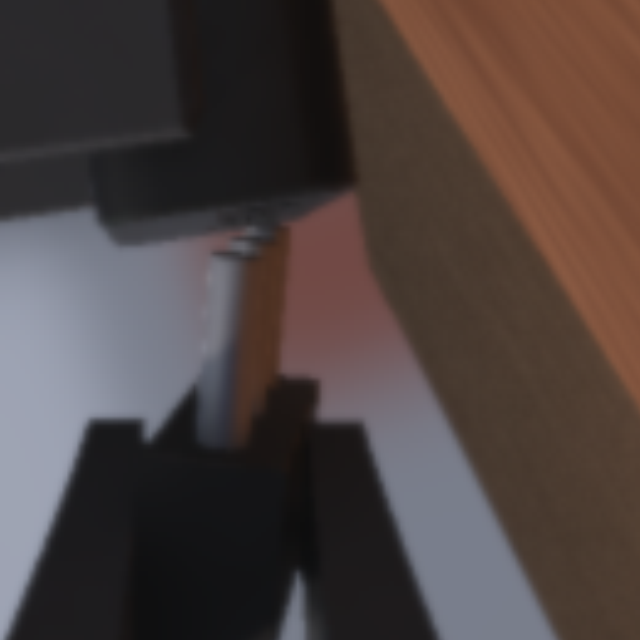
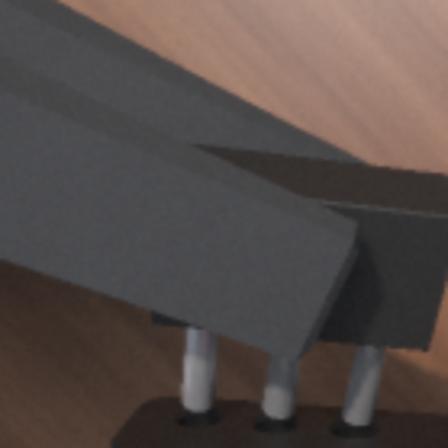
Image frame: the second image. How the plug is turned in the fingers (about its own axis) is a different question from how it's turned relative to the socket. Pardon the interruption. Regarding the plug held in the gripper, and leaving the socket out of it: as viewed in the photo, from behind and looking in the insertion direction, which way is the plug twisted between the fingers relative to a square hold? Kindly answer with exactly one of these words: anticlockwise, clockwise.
anticlockwise
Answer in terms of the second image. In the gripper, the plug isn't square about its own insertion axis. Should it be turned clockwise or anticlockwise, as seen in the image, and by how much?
clockwise, 8°
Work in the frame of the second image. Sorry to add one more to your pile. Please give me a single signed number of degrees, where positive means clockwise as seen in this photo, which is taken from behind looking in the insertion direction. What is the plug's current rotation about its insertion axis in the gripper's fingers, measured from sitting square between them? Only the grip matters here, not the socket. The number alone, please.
-8
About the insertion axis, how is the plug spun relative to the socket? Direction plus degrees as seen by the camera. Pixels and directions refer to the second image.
CCW 12°
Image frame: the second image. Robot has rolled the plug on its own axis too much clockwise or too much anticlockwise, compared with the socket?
anticlockwise
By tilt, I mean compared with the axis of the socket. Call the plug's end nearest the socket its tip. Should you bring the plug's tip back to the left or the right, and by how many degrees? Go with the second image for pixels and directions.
The right, 7°
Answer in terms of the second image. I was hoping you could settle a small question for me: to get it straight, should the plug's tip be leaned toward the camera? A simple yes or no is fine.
Yes
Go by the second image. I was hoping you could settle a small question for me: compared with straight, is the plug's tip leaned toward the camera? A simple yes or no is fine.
No
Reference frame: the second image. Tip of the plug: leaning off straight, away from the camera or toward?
Away
